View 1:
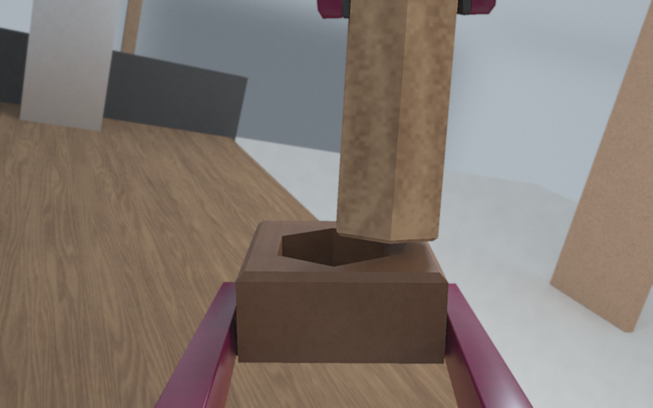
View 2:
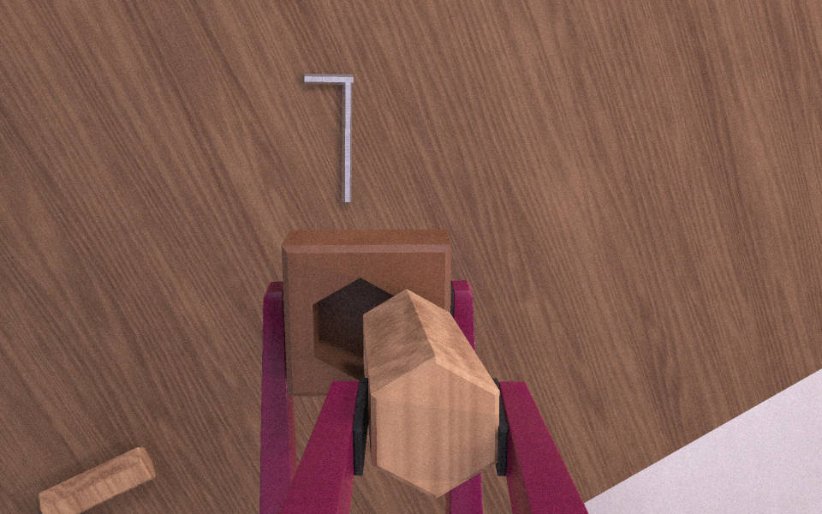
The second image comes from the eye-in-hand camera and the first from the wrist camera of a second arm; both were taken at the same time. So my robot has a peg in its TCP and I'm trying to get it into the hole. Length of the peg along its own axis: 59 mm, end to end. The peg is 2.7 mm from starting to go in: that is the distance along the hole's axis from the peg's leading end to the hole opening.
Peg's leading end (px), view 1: [384, 233]
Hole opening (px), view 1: [333, 245]
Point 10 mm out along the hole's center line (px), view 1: [333, 196]
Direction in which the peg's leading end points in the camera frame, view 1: [-0.06, 0.99, 0.14]
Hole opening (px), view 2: [361, 330]
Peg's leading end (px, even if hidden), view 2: [406, 337]
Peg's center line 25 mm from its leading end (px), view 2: [416, 368]
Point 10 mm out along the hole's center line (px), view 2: [359, 346]
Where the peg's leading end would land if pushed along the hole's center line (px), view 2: [406, 333]
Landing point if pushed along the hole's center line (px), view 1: [384, 246]
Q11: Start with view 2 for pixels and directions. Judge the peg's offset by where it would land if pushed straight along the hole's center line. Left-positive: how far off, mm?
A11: -10.0 mm
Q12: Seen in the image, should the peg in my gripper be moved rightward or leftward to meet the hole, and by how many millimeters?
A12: Leftward, 10.0 mm
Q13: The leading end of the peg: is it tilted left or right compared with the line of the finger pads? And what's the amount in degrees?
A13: 4.8° left
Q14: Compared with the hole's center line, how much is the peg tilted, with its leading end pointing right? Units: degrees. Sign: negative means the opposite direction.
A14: -2.8
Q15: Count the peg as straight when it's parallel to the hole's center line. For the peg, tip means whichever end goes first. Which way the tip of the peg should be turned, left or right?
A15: It should be turned to the right.
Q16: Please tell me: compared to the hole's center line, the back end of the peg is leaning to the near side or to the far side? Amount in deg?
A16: 6.8° to the near side
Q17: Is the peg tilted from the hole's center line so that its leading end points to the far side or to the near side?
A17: Far side
